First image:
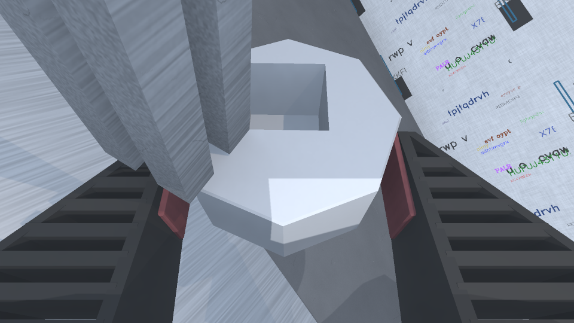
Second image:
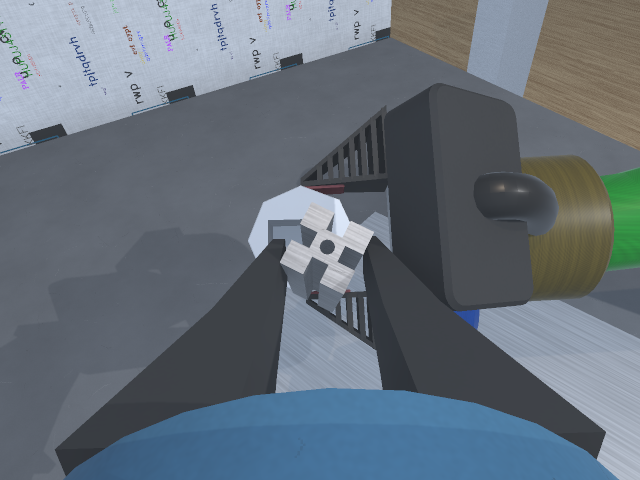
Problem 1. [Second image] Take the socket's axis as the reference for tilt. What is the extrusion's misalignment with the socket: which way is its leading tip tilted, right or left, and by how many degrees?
Left, 2 degrees
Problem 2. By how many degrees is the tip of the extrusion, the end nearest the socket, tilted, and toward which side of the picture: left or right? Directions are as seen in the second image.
2° to the left
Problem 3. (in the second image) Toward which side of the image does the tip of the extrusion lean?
Left
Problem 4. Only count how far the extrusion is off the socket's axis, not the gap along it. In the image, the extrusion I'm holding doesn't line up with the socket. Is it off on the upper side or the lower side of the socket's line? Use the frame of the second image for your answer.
lower
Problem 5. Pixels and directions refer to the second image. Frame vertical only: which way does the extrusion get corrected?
Toward the top
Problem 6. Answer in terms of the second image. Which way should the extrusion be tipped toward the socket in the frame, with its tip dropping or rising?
rising
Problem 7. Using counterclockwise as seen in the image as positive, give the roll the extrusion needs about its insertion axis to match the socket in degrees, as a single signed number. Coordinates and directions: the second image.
28
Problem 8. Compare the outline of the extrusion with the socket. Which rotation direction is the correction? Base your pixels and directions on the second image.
Counterclockwise
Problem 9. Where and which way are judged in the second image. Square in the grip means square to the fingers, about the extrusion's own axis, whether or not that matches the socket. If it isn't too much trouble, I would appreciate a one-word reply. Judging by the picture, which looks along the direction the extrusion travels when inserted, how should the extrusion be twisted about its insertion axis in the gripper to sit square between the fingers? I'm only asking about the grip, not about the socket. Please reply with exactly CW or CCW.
CCW
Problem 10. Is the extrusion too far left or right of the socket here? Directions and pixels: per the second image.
right
